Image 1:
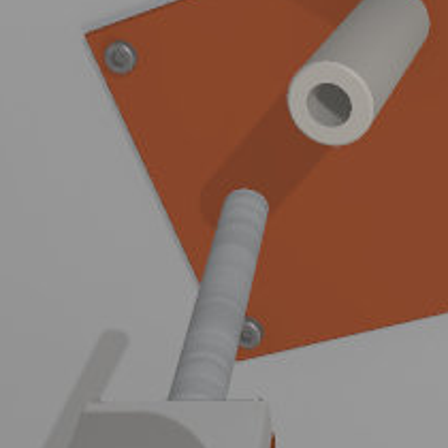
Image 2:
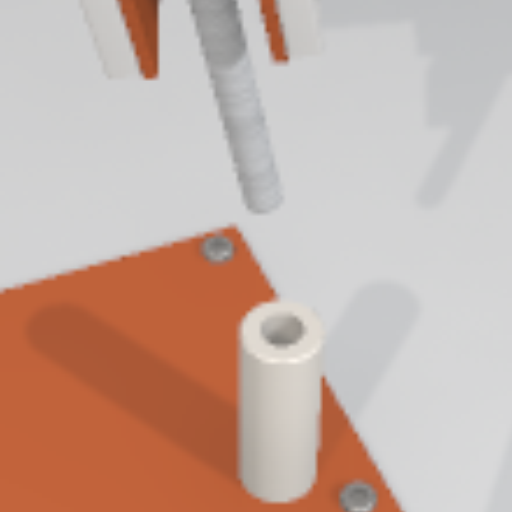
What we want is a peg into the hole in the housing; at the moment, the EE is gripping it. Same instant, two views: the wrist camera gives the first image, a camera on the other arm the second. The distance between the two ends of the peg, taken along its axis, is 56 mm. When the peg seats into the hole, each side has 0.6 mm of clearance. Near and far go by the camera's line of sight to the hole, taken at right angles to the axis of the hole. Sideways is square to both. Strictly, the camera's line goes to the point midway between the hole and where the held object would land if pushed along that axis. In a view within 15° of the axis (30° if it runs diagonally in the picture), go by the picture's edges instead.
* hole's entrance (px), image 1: (329, 105)
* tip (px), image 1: (245, 207)
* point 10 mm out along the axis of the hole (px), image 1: (303, 139)
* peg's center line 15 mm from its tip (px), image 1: (220, 307)
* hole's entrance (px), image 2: (282, 329)
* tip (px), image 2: (263, 198)
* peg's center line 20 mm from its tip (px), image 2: (238, 100)
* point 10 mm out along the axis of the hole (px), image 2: (283, 278)
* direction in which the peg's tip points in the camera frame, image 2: [0.16, 0.59, 0.79]
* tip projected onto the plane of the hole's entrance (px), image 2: (261, 316)
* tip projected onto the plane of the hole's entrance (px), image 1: (311, 123)
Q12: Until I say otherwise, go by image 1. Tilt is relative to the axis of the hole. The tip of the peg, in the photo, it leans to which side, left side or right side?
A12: left
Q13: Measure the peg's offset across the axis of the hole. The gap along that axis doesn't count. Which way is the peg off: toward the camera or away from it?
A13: Away from the camera, 4 mm.
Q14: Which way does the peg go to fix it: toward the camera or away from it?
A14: Toward the camera, 4 mm.
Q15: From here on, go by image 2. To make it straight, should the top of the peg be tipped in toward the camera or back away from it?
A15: It should be tipped 12 degrees back away from the camera.
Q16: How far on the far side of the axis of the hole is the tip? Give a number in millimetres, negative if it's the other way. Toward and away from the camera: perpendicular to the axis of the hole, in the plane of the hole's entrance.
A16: 2
